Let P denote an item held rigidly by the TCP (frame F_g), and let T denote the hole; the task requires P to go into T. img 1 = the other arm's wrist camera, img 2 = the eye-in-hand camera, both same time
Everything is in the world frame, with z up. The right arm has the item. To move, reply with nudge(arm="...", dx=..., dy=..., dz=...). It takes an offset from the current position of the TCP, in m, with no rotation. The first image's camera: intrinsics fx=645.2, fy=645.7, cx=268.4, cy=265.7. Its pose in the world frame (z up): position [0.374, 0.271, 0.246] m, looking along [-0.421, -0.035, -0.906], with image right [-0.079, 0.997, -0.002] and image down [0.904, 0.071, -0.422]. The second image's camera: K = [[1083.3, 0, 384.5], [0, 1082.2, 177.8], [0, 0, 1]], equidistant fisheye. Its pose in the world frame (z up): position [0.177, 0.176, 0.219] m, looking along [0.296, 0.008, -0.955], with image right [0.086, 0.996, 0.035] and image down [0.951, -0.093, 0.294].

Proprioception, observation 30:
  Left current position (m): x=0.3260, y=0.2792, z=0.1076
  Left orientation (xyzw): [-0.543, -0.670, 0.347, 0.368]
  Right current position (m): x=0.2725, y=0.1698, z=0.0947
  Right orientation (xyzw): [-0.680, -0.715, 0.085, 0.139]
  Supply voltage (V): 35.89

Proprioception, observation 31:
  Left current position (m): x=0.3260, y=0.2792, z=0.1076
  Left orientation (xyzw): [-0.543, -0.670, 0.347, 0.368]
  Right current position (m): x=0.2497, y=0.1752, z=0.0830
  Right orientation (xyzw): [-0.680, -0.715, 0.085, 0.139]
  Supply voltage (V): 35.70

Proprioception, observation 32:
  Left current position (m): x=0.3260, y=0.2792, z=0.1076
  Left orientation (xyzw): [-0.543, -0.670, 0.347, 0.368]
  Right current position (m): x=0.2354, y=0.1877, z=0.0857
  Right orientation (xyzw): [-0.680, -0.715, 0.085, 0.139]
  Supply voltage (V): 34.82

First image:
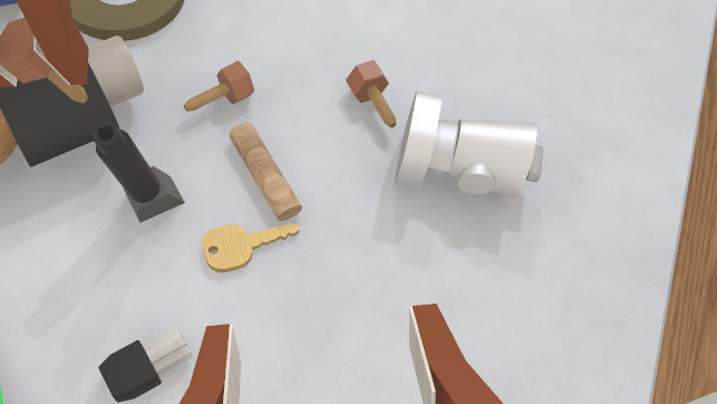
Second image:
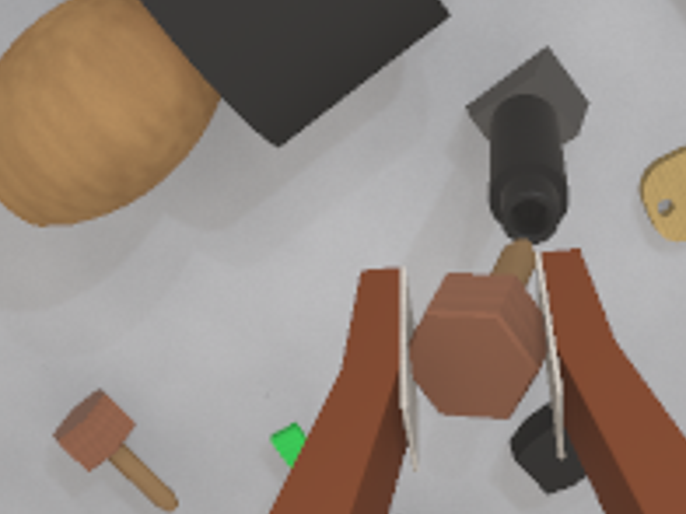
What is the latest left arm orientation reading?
[-0.543, -0.670, 0.347, 0.368]

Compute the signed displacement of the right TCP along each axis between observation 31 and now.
x=-0.0143, y=0.0125, z=0.0027

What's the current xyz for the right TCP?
x=0.2354, y=0.1877, z=0.0857

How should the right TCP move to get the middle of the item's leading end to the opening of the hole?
nudge(arm="right", dx=0.0016, dy=0.0037, dz=-0.0164)

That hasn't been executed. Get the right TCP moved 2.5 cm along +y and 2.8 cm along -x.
nudge(arm="right", dx=-0.0280, dy=0.0250, dz=0.0000)
